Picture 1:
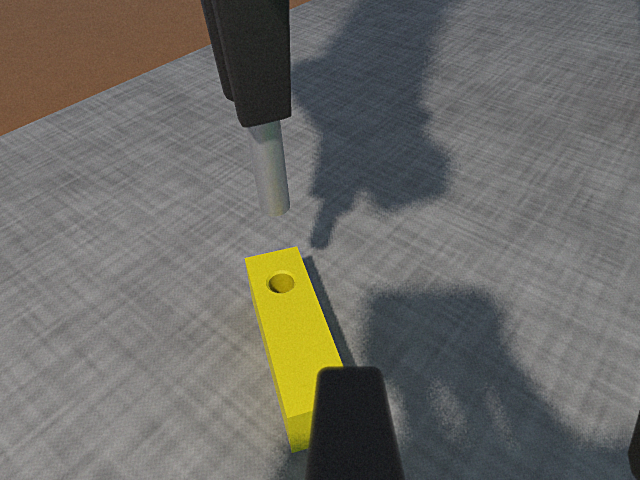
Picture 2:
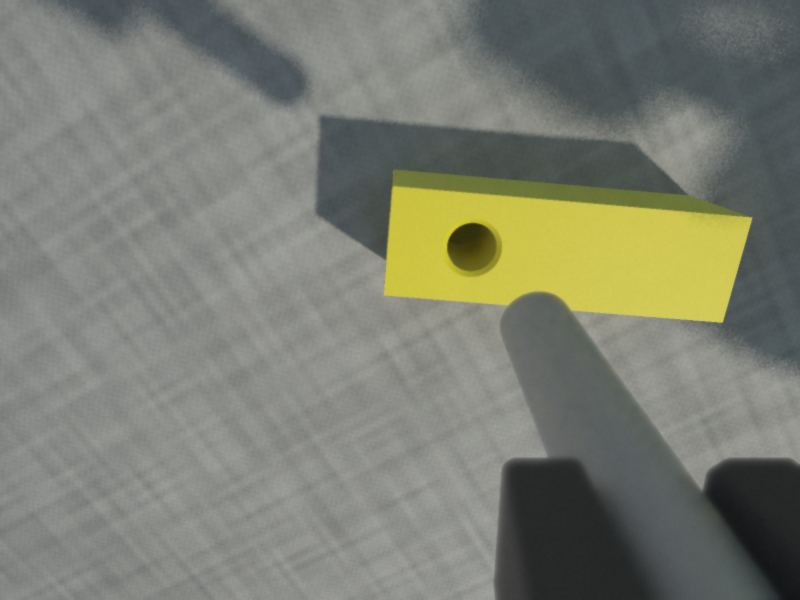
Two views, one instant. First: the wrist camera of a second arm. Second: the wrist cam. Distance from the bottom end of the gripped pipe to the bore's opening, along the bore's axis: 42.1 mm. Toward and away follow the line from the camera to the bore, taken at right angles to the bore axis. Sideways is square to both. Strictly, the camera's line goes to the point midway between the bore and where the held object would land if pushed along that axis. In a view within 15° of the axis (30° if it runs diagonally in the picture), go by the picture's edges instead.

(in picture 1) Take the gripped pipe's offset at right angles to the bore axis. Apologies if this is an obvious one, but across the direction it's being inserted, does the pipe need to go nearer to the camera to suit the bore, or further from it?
further
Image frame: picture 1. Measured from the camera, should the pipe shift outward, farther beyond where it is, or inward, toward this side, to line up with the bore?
Outward
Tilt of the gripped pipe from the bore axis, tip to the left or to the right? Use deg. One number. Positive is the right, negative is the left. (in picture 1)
2
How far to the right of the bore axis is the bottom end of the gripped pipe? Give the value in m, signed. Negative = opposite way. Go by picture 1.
0.0007
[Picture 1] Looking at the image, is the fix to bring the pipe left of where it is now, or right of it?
The fix is to bring it left.
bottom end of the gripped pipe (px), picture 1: (275, 206)
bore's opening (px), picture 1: (281, 281)
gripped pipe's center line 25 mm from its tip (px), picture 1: (265, 142)
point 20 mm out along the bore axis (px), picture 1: (277, 246)
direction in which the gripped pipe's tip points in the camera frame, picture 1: [0.05, 0.71, 0.71]
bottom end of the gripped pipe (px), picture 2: (536, 325)
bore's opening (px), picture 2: (472, 248)
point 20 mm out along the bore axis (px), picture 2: (486, 277)
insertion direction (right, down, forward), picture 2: [-0.01, -0.33, 0.94]
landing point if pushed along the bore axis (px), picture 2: (490, 249)
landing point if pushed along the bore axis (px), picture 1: (283, 288)
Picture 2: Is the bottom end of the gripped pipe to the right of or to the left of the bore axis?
right
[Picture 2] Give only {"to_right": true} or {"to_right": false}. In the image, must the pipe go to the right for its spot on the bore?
{"to_right": false}
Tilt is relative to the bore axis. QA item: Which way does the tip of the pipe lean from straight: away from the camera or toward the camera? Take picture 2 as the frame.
The tip leans 2° toward the camera.
